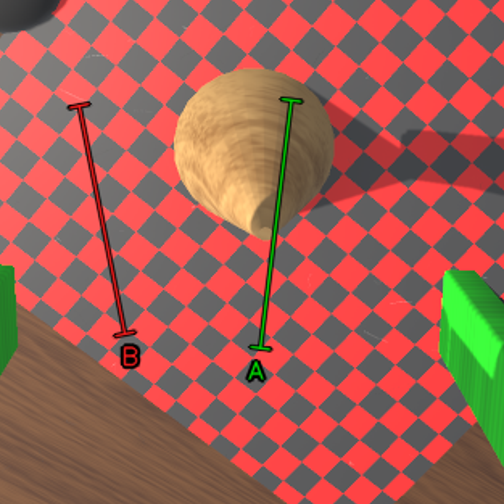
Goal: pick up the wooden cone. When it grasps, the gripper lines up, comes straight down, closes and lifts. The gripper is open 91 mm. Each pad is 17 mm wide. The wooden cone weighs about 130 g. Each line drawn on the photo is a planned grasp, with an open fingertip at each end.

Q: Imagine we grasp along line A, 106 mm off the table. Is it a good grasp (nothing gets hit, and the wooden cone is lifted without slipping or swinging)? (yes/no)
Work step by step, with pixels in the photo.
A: Open fingertips: [260, 348] and [291, 100]
Way in: clear.
The fingers overlap it by 8 mm from their tips.
Width at the pads: 9 mm
Once gripped, the pads press on it about 20° from head-on.
Weight: about 130 g
Center of mass: [256, 164], 0 mm horizontally from the middle of where it's gripped
The pads can hold that.
Answer: yes
